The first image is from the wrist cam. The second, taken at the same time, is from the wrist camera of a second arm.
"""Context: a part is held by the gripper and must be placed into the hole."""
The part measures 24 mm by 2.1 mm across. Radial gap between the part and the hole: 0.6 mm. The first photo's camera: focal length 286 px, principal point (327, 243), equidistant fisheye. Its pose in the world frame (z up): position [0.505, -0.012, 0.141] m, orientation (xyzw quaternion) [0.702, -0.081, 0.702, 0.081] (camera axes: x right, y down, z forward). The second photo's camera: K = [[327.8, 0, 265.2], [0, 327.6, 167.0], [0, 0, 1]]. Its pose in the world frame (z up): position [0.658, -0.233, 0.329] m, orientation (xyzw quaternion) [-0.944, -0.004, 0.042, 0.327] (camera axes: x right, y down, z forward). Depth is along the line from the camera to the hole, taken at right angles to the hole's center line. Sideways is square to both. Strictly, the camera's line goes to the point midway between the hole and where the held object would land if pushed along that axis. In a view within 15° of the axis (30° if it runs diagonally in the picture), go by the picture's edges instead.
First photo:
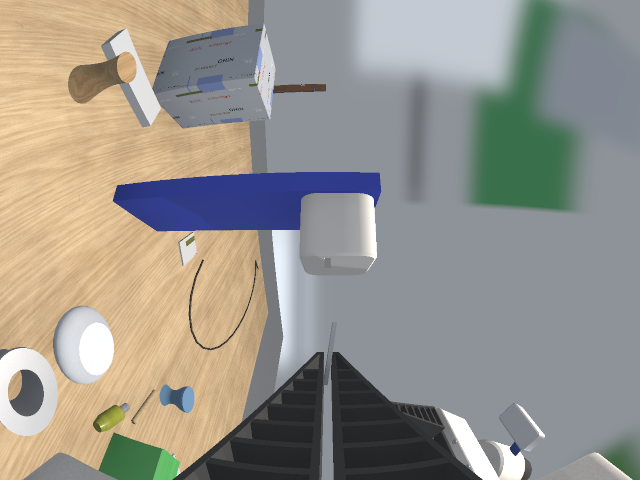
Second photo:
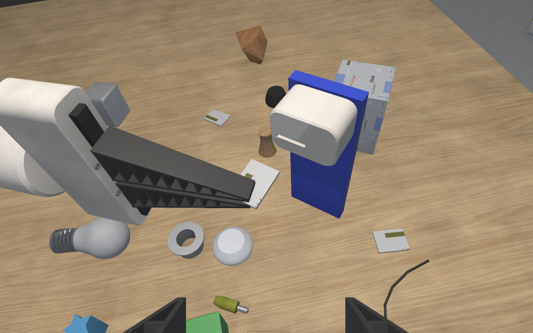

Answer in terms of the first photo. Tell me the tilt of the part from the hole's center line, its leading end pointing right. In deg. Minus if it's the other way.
8
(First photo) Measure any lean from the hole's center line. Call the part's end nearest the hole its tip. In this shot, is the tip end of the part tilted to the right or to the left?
It's tilted to the right.
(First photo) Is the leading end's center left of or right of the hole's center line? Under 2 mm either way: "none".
right
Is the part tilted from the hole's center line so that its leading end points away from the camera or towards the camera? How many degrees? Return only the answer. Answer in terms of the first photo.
0 degrees
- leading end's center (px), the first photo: (334, 322)
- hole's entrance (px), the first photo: (327, 263)
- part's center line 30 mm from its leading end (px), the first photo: (326, 377)
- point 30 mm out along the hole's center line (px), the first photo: (327, 317)
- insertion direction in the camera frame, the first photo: [0.00, -0.96, 0.29]
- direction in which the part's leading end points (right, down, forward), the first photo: [0.15, -0.95, 0.29]
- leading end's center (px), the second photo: (265, 165)
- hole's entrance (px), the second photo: (290, 140)
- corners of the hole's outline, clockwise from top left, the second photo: (276, 133), (304, 144), (304, 147), (276, 136)
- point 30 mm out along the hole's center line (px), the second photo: (270, 167)
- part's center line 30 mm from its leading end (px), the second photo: (243, 199)
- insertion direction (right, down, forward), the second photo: [0.53, -0.69, 0.49]
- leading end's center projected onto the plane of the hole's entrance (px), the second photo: (288, 136)
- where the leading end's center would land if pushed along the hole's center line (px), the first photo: (334, 262)
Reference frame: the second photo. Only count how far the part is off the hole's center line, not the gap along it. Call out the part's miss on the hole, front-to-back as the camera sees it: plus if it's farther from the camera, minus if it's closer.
-2.4 mm
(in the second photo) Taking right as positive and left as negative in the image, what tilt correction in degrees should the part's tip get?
3°
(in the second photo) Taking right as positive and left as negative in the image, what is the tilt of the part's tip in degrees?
-3°
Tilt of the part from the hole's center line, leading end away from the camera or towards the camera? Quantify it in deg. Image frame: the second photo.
towards, 8 degrees
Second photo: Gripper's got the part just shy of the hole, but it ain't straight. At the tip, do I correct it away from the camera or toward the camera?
Away
